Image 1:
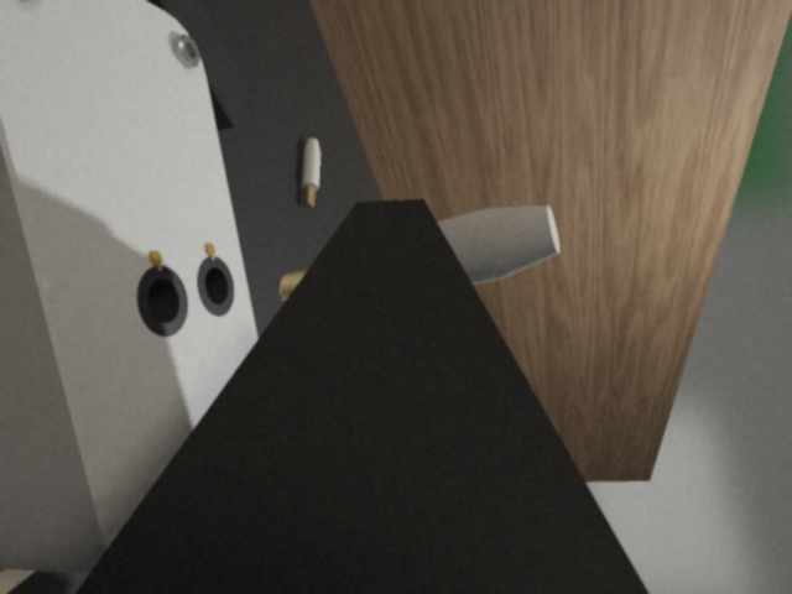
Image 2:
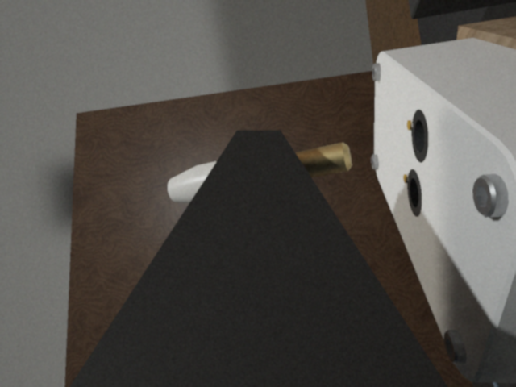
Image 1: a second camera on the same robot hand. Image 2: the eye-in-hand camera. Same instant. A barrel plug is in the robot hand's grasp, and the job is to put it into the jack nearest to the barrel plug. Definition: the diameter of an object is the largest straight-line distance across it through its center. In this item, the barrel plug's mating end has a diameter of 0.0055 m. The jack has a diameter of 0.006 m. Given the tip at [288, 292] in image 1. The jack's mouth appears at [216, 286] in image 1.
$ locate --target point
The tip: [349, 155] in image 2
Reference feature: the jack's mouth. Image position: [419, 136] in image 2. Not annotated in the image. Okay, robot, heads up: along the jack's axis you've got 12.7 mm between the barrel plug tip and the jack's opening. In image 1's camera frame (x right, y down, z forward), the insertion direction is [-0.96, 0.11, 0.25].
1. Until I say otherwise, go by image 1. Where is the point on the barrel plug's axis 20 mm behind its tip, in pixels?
[407, 264]
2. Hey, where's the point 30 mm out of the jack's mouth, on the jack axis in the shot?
[398, 261]
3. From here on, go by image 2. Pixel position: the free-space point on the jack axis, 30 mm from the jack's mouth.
[258, 153]
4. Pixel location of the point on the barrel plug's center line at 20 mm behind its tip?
[251, 175]
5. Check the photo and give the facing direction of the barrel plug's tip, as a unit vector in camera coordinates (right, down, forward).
[0.92, -0.17, -0.35]
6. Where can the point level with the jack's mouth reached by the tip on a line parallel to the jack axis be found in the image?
[422, 148]
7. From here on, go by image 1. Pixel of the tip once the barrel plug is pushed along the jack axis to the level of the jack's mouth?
[214, 301]
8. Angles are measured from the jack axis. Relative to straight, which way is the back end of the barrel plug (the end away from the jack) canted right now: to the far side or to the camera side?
Camera side
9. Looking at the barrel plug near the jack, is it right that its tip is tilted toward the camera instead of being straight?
No
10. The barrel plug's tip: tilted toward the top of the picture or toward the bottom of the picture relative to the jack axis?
Down
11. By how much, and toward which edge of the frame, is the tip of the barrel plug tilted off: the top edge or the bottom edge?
5.3° toward the bottom edge
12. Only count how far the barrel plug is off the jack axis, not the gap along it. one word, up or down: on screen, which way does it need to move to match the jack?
up
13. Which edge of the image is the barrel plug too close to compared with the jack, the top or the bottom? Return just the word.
bottom
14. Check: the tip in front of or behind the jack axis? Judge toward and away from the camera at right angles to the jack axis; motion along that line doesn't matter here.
In front
